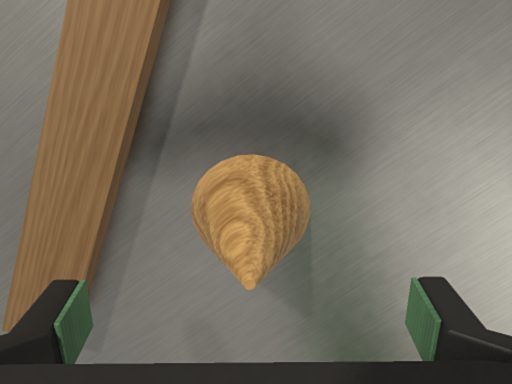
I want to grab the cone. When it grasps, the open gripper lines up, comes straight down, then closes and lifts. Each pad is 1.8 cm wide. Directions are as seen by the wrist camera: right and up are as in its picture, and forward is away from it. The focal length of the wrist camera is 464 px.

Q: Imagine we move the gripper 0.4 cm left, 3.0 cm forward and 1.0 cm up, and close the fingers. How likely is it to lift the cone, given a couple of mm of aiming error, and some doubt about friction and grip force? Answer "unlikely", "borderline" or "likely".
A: likely
